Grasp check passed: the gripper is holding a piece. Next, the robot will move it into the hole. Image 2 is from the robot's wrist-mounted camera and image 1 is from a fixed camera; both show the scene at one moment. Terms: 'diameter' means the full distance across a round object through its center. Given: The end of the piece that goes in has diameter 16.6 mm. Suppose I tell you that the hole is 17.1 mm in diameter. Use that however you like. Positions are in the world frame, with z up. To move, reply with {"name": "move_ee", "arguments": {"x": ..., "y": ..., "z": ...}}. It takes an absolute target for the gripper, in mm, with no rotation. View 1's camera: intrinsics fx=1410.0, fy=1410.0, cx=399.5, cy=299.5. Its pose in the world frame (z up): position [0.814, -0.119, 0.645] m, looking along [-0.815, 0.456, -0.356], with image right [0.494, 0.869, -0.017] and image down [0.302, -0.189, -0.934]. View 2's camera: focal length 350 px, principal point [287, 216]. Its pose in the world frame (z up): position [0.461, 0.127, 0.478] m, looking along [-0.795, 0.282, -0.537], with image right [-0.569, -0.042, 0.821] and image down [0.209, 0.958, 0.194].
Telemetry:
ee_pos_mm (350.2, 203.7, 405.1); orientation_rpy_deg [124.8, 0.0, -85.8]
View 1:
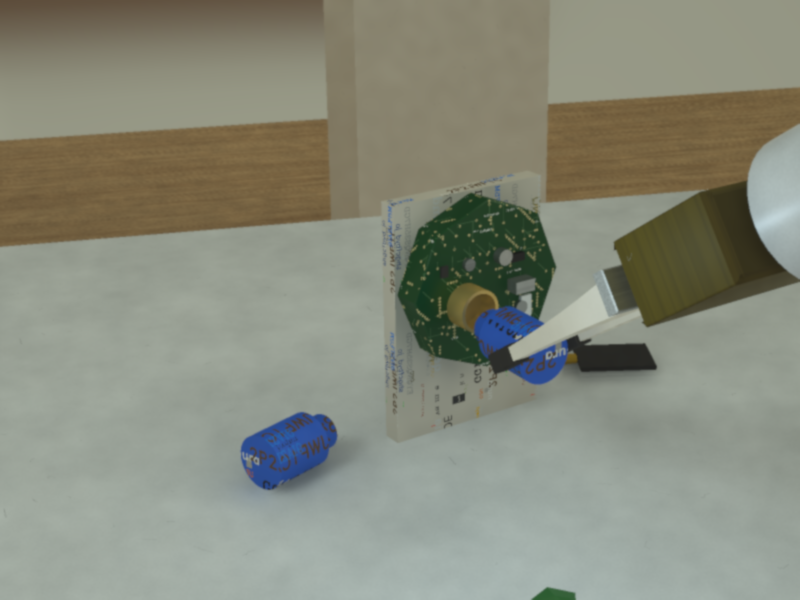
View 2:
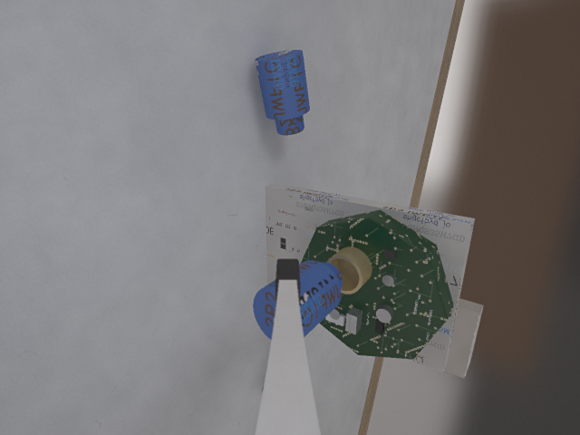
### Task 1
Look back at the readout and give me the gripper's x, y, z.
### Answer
(350.2, 203.7, 405.1)
